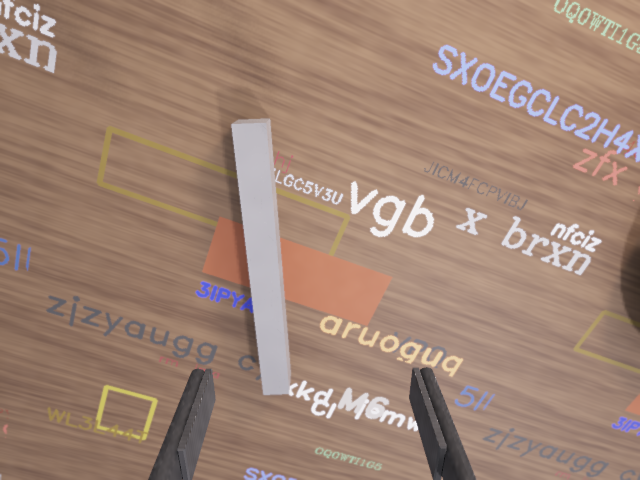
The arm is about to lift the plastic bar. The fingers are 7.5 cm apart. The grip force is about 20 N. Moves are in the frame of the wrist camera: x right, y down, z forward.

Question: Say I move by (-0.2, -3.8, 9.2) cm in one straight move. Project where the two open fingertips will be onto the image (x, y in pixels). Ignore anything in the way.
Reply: (251, 266) and (373, 266)

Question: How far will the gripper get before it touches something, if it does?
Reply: All the way

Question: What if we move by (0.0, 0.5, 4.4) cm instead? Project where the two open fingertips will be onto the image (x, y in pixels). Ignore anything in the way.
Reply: (237, 362) and (390, 361)

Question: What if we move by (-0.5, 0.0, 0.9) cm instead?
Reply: (207, 375) and (392, 374)

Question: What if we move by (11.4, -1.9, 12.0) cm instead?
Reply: (429, 292) and (538, 291)

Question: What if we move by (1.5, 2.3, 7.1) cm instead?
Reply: (275, 379) and (409, 378)
